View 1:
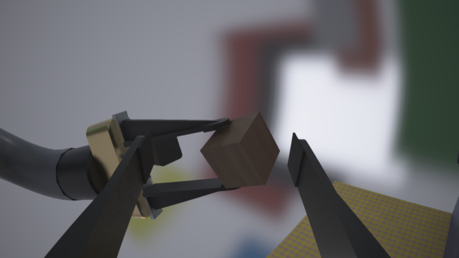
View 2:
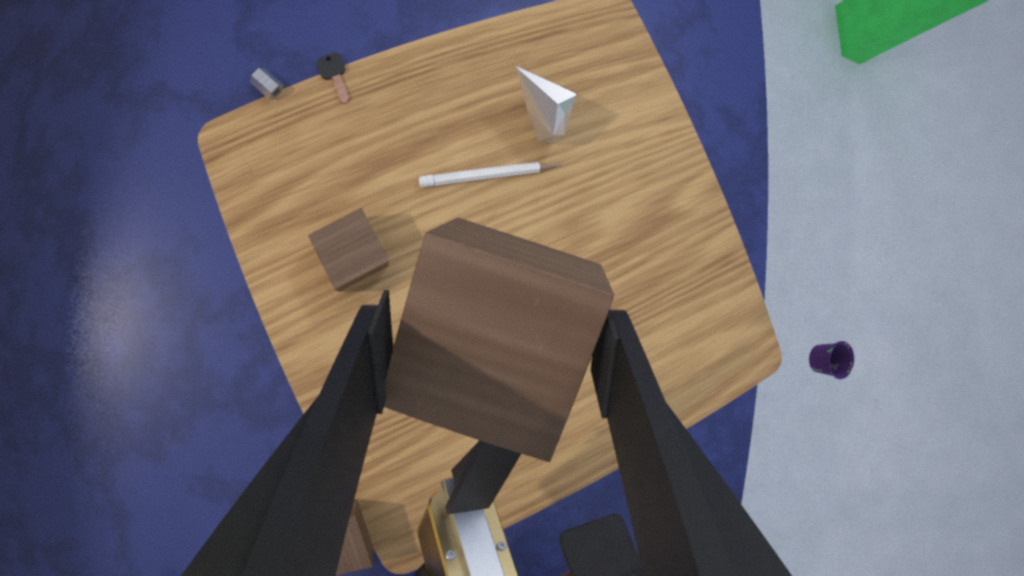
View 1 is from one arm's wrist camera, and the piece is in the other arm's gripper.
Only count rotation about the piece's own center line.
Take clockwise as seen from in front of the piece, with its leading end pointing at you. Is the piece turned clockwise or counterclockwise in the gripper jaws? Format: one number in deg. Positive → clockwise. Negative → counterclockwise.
-16
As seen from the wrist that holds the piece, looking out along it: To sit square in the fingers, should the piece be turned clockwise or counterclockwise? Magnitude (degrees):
counterclockwise, 16 degrees
